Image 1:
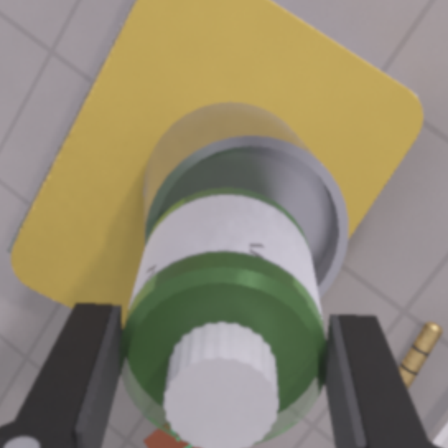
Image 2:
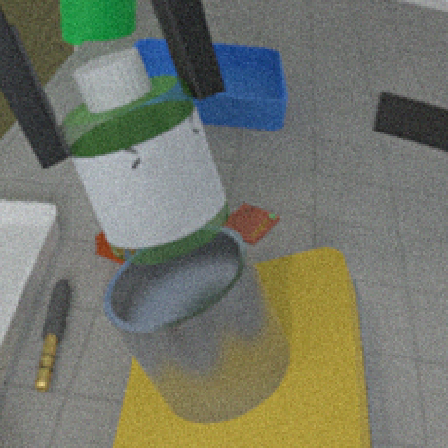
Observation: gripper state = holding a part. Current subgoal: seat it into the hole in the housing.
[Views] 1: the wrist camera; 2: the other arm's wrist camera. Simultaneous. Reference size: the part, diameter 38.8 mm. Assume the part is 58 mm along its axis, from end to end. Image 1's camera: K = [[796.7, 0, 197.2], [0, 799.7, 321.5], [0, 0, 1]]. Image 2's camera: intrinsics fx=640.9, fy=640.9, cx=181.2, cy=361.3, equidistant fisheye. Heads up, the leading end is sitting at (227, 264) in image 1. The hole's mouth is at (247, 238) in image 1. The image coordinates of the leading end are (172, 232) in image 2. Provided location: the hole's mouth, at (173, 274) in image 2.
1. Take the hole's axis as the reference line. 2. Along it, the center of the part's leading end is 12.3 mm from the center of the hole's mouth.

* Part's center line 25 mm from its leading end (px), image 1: (224, 314)
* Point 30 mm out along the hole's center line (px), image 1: (264, 284)
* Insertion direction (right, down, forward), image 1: [-0.07, -0.42, 0.91]
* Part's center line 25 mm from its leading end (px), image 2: (145, 163)
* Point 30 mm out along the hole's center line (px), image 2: (132, 201)
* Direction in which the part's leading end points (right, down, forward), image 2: [0.31, 0.74, 0.60]
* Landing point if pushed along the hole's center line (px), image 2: (187, 261)
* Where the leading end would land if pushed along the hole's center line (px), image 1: (222, 247)
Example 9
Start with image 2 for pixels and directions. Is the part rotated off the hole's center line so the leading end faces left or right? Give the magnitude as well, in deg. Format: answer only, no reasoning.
6° left
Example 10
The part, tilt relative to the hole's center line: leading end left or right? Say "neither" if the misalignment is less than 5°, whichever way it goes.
Left
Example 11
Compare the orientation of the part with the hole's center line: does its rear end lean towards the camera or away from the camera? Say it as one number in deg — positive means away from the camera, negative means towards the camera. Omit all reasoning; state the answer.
4
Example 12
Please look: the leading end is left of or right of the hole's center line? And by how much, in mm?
6.0 mm right
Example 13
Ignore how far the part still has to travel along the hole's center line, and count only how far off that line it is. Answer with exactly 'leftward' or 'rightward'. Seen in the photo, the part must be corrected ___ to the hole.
leftward
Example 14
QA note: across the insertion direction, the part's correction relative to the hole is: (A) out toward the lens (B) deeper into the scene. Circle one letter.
A
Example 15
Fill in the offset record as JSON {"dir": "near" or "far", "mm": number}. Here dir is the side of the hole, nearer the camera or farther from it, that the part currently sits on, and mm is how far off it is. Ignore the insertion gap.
{"dir": "far", "mm": 2.7}
